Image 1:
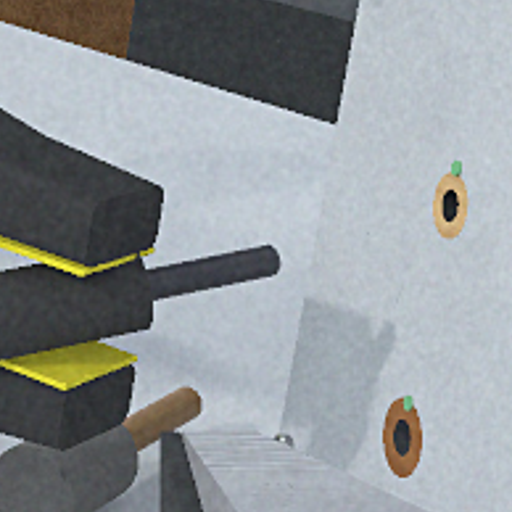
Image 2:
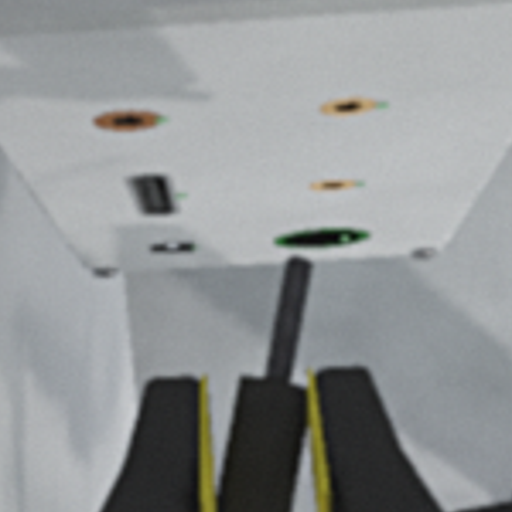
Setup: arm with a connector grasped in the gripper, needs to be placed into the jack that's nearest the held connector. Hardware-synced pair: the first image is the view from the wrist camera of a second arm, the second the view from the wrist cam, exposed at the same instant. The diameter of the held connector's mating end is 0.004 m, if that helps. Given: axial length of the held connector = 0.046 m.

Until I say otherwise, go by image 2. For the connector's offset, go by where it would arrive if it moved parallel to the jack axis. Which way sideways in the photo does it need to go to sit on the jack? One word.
right
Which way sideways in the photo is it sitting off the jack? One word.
left
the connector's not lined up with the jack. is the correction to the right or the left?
to the right
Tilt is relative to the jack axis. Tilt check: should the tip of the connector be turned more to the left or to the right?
left
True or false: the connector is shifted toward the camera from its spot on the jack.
True
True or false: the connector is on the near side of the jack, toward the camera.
True
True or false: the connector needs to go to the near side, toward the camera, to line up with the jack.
False
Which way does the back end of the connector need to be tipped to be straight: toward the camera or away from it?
The back end needs to be tipped away from the camera.
